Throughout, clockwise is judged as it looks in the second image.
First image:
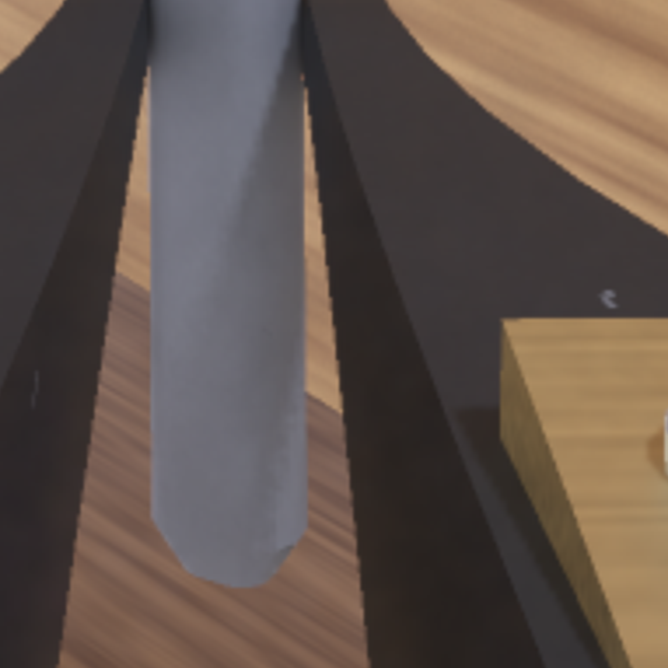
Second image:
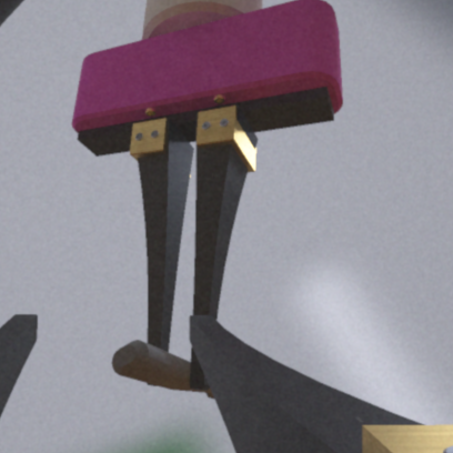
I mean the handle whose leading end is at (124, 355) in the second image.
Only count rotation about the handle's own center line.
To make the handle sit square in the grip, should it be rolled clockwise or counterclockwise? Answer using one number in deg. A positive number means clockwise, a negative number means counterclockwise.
30

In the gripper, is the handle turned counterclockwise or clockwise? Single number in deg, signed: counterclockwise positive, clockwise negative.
30
